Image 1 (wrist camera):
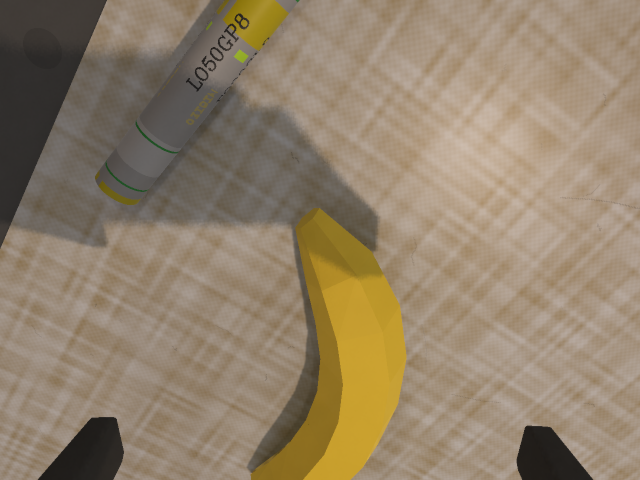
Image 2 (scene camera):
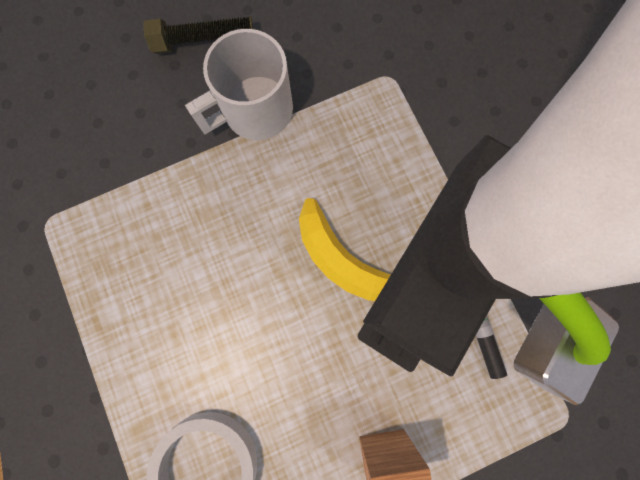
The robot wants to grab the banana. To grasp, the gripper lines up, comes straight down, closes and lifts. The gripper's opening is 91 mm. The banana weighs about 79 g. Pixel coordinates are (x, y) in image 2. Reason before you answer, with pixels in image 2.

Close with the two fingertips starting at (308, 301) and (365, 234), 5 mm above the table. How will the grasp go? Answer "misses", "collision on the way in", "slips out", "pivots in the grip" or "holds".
Way in: clear.
The fingers overlap it by 23 mm from their tips.
Width at the pads: 33 mm
Once gripped, the pads press on it head-on.
Weight: about 79 g
Center of mass: (343, 260), 8 mm horizontally from the middle of where it's gripped
The pads can hold that.
Answer: holds
